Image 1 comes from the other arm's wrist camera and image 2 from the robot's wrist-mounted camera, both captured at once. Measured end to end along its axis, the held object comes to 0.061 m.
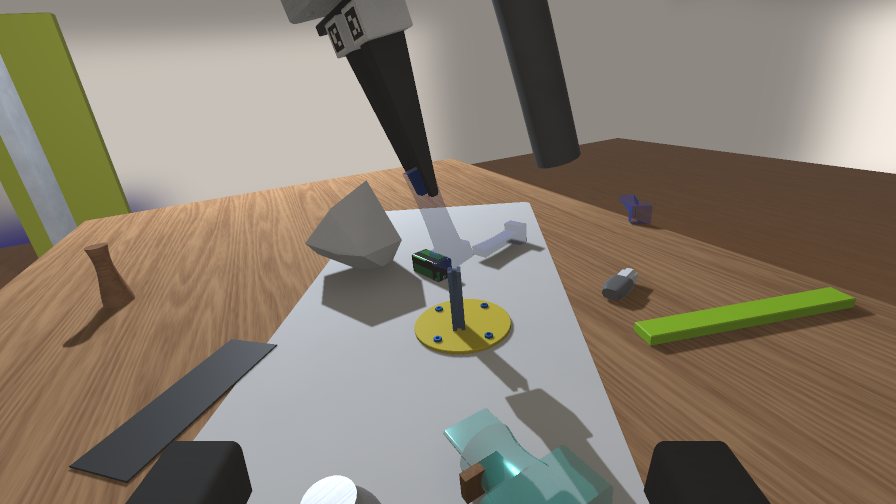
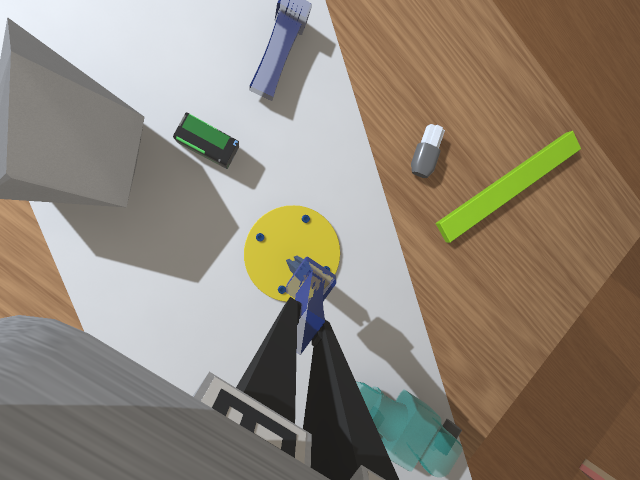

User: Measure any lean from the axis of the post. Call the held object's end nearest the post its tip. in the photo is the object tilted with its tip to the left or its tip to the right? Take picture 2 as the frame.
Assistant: right
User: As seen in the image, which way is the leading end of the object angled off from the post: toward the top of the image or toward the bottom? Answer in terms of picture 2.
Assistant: top
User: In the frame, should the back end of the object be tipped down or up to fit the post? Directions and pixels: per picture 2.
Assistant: up
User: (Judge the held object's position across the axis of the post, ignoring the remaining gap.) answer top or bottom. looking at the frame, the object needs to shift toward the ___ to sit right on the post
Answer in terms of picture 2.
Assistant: top
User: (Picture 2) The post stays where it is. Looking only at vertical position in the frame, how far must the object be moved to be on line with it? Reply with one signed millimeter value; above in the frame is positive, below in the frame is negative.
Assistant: +3.5 mm
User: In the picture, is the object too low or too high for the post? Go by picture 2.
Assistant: It's too low in the picture.
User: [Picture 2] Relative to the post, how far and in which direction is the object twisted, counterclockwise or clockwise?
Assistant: It's twisted 35° counterclockwise.
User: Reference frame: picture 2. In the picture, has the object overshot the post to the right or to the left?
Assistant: It has overshot to the right.
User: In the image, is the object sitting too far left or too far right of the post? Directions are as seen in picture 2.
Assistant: Right
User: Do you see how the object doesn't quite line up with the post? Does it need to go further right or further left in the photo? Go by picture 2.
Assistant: It needs to go further left.
